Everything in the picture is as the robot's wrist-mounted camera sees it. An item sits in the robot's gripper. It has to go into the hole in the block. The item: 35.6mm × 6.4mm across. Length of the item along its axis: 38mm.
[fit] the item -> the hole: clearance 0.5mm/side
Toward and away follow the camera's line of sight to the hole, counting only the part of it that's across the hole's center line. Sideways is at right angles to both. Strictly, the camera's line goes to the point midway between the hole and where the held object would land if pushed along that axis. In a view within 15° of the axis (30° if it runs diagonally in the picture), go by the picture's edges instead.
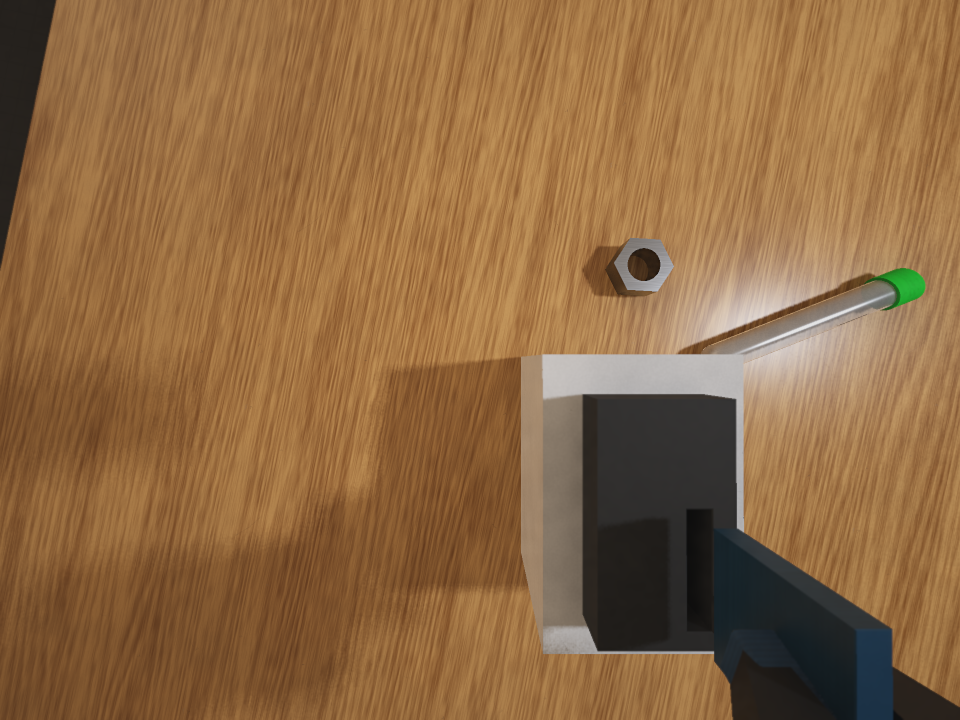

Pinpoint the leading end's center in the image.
(725, 594)
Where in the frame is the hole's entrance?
(699, 571)
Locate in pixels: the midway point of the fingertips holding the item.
(781, 647)
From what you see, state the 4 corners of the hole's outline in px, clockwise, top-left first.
(687, 509), (712, 509), (712, 632), (687, 632)
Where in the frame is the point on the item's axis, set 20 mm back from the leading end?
(785, 651)
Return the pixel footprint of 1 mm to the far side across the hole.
3.3
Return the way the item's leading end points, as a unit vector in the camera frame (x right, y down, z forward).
[0.00, 0.00, 1.00]
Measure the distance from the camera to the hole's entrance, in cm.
14.5 cm
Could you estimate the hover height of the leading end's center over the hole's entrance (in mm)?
12
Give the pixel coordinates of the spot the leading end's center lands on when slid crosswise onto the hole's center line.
(725, 595)
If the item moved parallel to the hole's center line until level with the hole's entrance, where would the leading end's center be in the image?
(699, 569)
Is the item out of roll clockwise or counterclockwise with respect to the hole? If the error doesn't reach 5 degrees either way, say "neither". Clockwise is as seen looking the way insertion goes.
neither
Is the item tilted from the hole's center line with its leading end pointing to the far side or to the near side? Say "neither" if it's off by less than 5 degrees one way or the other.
neither
